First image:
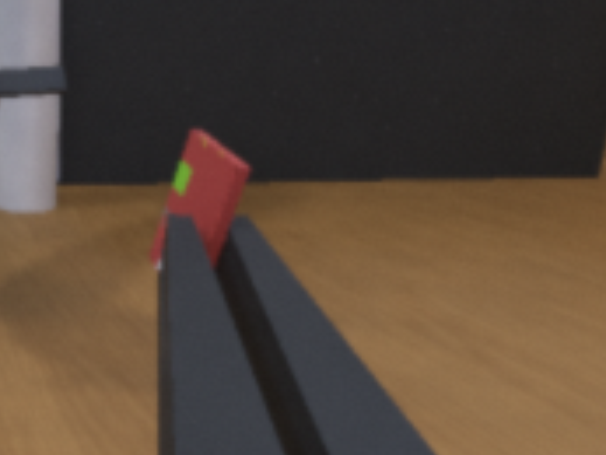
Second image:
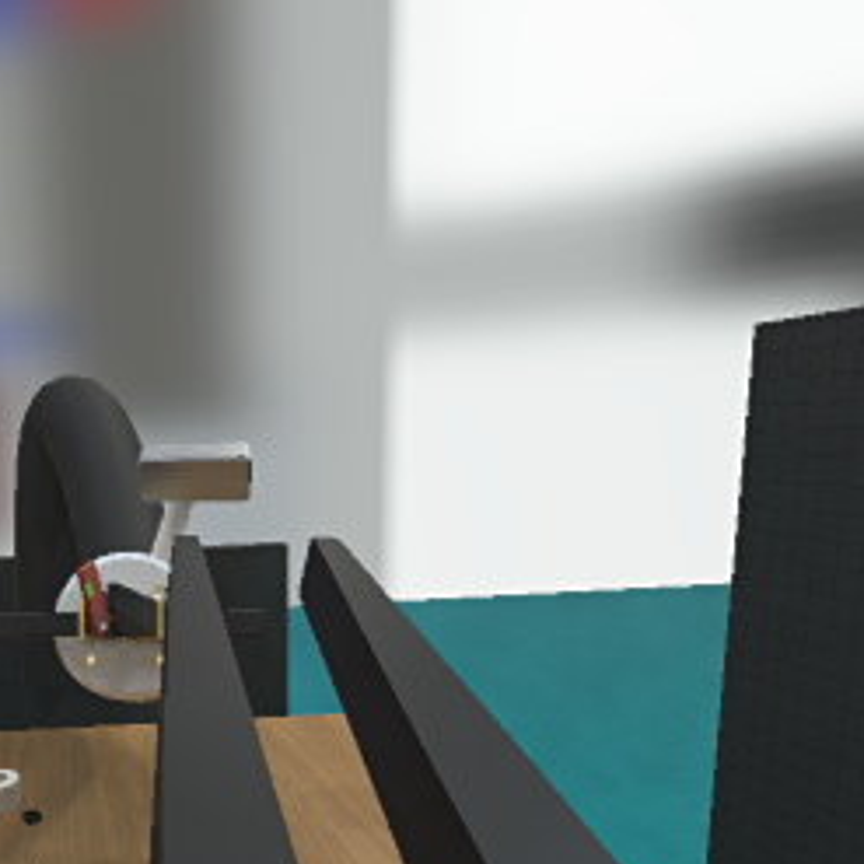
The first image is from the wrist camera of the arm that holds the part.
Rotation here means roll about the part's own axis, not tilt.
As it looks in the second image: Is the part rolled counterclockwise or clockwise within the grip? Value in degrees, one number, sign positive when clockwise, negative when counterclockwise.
-13.9

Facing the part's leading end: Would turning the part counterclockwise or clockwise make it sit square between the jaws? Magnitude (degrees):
clockwise, 13.9°
